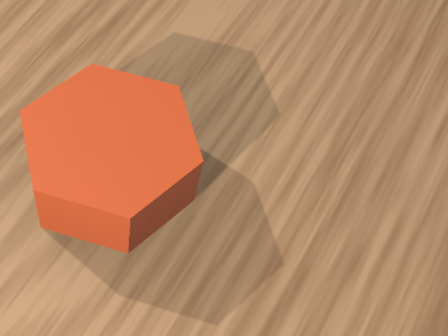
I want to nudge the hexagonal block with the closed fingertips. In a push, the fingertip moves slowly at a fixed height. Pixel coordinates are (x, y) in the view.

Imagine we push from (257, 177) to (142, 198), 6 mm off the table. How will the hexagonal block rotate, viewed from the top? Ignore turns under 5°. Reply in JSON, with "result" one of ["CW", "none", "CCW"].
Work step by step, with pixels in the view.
In the view, it goes mostly left.
The center of mass is at (109, 156). Projected to the push's height, it's at (109, 167).
The push's line passes below the center of mass.
Pushing left, below the center of mass, turns it clockwise.
Answer: {"result": "CW"}
